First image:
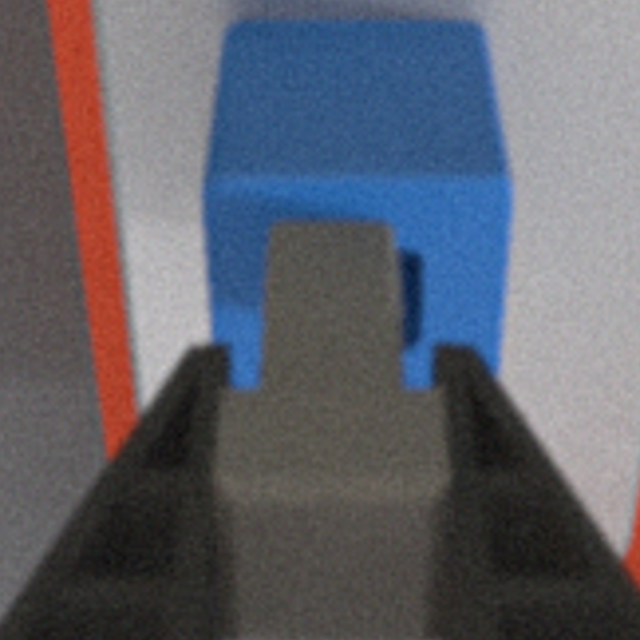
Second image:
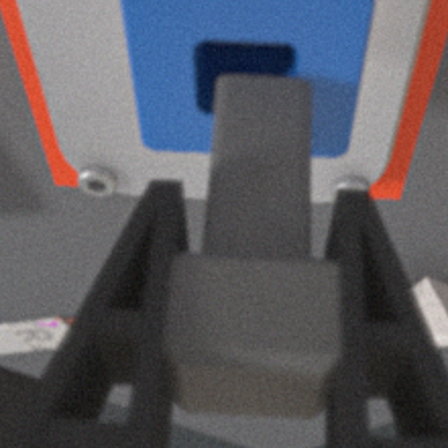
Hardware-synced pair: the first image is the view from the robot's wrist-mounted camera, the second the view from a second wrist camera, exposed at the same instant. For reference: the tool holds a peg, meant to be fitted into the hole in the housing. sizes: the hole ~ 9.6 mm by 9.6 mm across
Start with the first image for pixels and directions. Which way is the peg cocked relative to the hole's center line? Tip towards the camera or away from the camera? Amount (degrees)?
3 degrees away
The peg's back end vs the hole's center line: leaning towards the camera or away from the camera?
Towards
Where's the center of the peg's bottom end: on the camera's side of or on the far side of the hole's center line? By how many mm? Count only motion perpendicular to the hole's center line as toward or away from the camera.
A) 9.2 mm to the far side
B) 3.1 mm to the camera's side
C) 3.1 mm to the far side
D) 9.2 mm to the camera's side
B
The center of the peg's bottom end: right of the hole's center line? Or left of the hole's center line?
Left
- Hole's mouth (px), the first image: [356, 302]
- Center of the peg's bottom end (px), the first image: [331, 273]
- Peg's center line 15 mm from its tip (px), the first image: [331, 407]
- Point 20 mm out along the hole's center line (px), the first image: [359, 506]
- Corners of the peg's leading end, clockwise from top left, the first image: [268, 220], [395, 220], [392, 323], [270, 323]
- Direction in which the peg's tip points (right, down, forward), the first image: [0.00, -0.52, 0.85]
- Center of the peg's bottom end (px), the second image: [263, 108]
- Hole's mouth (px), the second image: [245, 81]
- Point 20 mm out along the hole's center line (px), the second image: [234, 256]
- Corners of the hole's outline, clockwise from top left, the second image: [193, 40], [299, 44], [292, 118], [197, 115]
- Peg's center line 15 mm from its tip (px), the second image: [257, 238]
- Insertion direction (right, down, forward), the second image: [0.05, -0.81, 0.58]
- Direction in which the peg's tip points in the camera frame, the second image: [0.05, -0.84, 0.53]
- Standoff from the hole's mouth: 0.4 mm
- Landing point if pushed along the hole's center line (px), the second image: [263, 105]
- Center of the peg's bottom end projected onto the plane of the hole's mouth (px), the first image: [331, 269]
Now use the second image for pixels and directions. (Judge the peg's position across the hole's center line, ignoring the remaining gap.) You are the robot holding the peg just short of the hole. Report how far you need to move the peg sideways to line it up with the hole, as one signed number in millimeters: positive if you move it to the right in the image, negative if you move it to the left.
-1.9 mm
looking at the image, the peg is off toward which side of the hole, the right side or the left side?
the right side
